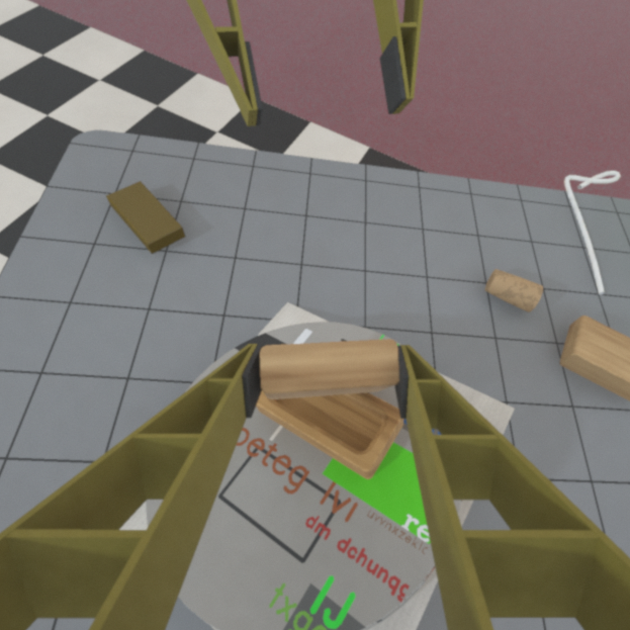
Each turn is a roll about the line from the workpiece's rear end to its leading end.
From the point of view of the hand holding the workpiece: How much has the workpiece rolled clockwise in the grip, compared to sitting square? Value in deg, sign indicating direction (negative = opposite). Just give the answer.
-5
